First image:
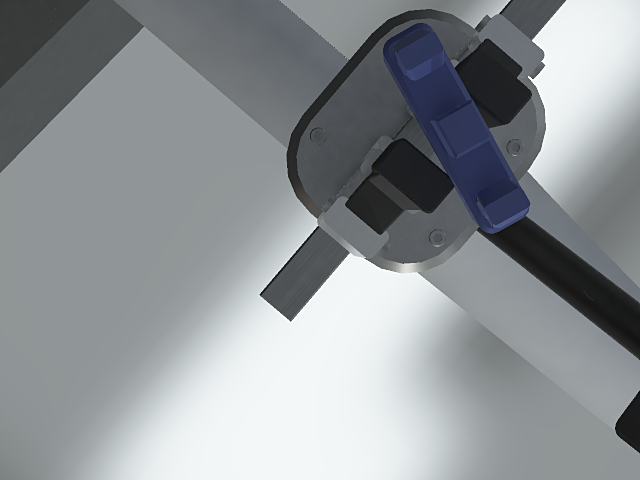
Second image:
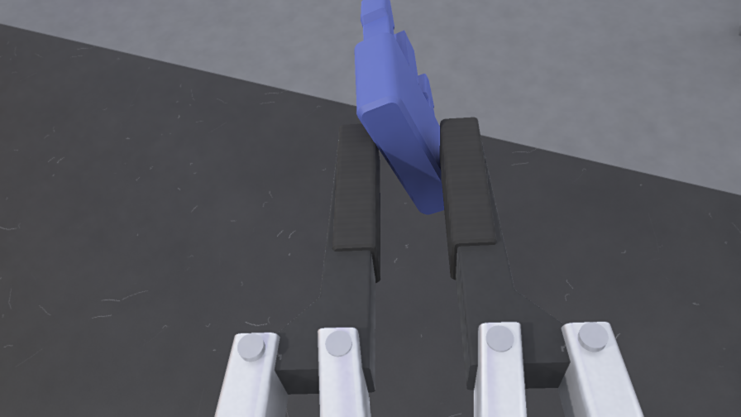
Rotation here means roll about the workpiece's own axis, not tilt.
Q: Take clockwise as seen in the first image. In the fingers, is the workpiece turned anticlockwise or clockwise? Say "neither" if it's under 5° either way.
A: Clockwise

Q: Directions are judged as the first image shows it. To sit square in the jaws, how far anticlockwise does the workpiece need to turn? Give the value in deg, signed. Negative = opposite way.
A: 20

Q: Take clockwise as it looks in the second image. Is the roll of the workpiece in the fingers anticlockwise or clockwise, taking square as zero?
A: Anticlockwise
